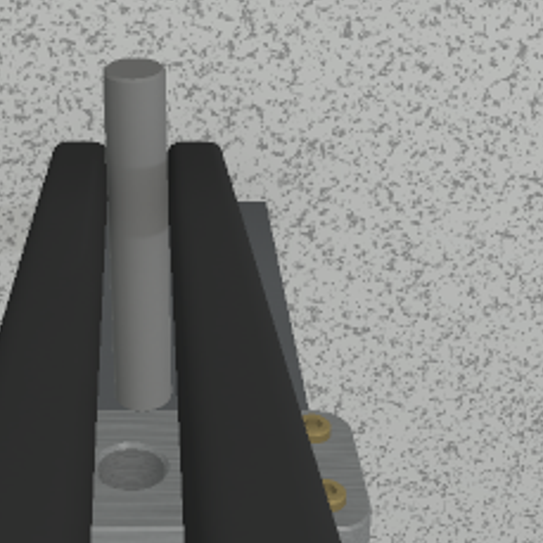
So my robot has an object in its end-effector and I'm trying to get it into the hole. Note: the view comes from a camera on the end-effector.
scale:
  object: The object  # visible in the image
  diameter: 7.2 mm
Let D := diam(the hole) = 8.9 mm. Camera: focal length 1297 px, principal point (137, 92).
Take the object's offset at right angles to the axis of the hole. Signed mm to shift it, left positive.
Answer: 1.5 mm
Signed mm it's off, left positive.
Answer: -1.5 mm
